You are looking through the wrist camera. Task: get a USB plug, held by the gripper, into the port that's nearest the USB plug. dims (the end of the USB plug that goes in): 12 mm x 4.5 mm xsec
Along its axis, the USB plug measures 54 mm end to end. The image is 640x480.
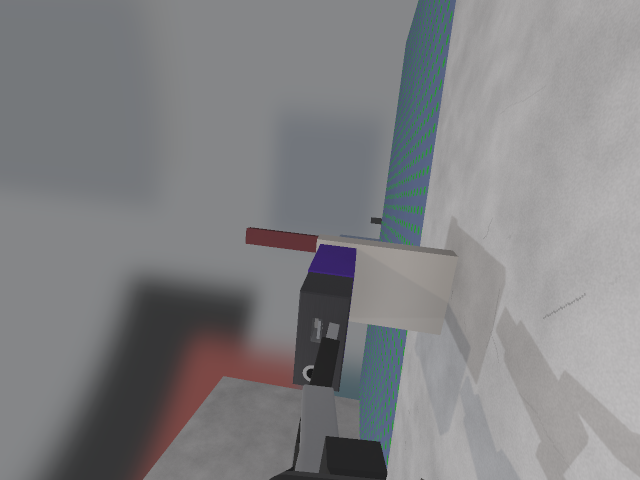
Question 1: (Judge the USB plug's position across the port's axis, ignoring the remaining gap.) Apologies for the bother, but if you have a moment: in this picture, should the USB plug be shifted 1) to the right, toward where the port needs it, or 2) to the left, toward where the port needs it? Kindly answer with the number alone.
2
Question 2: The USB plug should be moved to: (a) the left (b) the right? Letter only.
a
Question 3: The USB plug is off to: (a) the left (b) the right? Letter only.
b
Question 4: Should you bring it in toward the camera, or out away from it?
Out away from it
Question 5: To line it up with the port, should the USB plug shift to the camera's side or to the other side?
the other side
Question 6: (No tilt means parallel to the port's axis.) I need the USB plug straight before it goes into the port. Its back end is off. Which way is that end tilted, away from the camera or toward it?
Away from the camera.
